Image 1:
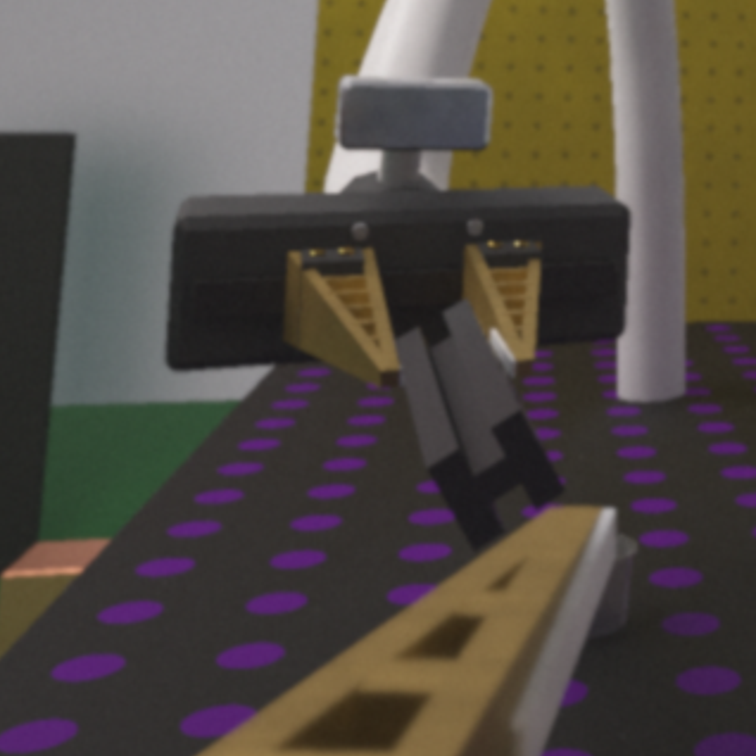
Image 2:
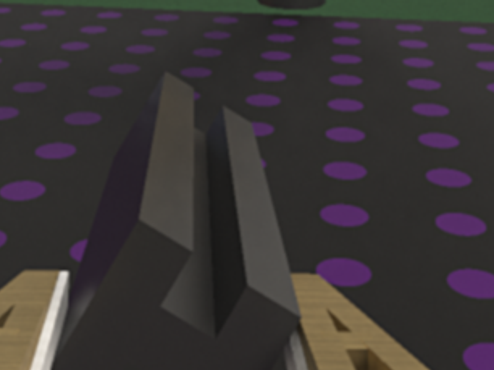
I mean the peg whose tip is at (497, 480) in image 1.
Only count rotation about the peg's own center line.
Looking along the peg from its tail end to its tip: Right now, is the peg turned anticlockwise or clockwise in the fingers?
Clockwise
